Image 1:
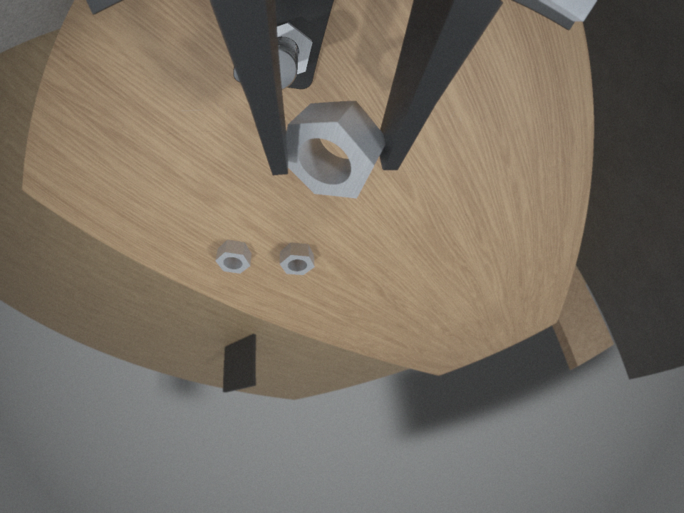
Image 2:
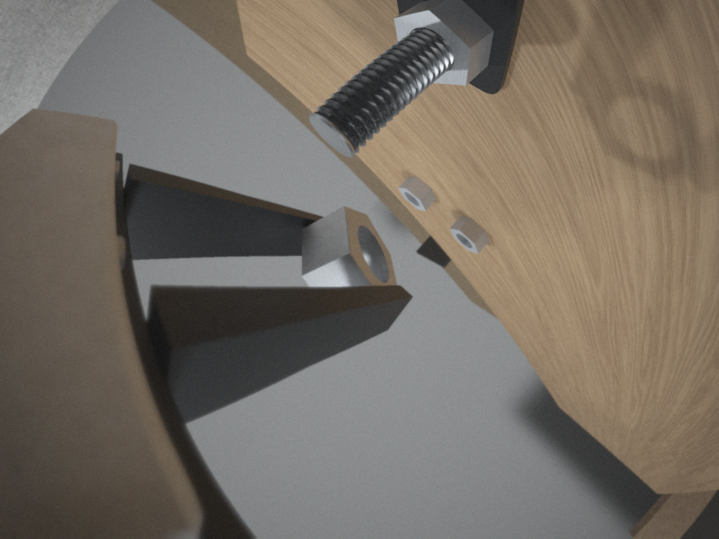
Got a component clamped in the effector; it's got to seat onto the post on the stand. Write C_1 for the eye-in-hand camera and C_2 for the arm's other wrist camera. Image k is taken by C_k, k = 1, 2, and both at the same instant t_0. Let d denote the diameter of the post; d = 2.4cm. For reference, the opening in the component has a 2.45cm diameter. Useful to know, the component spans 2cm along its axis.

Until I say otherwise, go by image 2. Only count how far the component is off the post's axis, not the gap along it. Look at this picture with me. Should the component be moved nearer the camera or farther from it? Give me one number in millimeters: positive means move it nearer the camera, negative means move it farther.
+3.9 mm
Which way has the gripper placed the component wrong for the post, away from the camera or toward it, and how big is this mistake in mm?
Away from the camera, 3.9 mm.
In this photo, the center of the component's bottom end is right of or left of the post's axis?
right
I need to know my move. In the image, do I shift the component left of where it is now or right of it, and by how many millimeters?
Left of it, 43.1 mm
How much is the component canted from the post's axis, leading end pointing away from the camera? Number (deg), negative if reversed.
-25.5
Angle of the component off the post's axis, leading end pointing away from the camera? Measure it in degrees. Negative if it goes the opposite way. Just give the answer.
-25.5
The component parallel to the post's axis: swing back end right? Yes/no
yes
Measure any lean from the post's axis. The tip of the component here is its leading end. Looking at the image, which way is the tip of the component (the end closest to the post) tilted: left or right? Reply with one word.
right
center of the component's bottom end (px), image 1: (342, 137)
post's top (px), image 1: (273, 70)
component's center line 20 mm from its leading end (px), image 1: (324, 162)
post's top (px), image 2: (330, 137)
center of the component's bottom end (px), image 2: (374, 253)
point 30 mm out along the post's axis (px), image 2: (274, 195)
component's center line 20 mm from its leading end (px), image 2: (332, 272)
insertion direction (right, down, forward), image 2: [0.68, -0.74, -0.04]
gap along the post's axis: 21.1 mm
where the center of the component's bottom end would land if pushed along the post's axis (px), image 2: (410, 214)
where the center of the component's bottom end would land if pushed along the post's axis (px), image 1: (337, 121)
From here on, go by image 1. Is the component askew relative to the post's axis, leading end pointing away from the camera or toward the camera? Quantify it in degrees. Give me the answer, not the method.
toward, 7.3°
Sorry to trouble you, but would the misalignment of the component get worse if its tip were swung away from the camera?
No
